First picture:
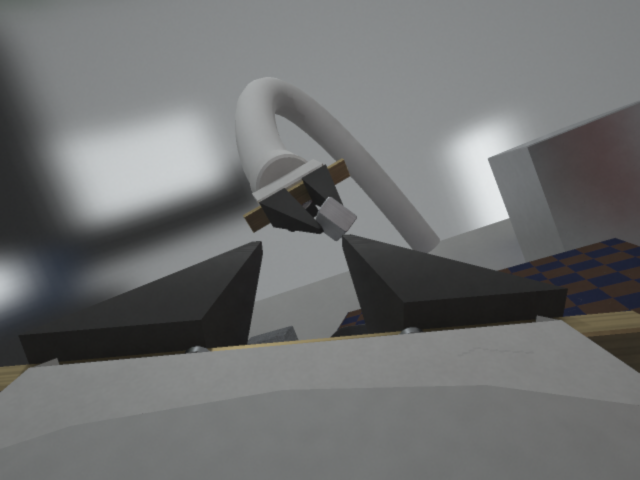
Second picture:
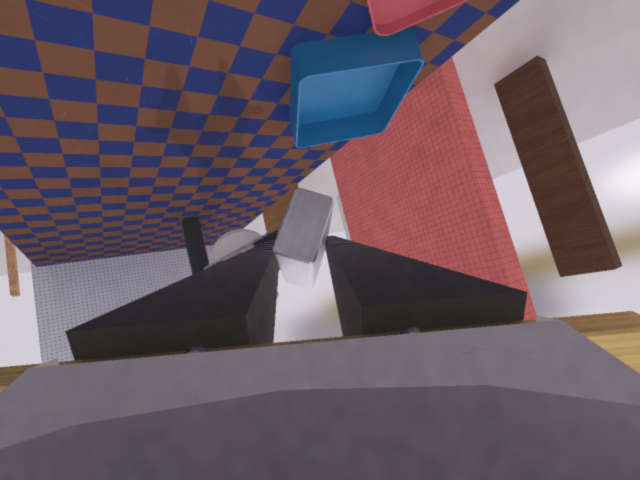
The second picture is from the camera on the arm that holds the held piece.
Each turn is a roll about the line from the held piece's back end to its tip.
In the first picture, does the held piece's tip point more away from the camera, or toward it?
toward
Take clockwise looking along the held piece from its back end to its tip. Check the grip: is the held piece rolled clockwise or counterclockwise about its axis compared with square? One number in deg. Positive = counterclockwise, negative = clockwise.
-22
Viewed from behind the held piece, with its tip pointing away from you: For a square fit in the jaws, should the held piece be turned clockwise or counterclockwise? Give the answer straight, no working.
counterclockwise
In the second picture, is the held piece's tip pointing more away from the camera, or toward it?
away
